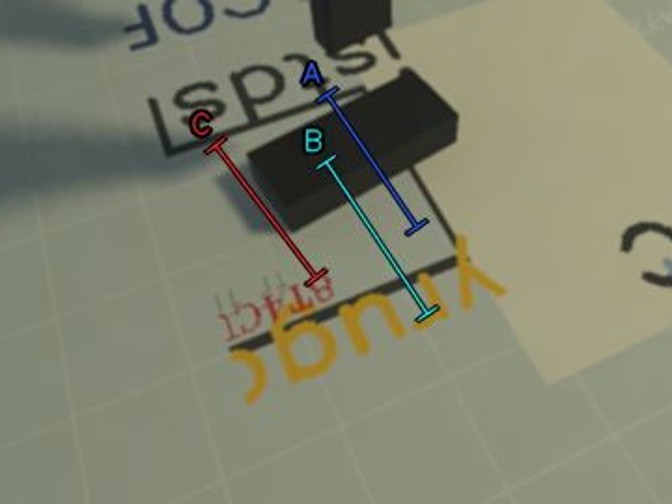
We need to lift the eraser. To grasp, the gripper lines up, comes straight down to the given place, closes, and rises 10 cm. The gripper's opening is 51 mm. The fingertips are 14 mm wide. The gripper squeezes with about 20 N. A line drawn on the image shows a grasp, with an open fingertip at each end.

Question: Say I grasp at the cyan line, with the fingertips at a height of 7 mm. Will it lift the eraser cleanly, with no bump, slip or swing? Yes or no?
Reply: No
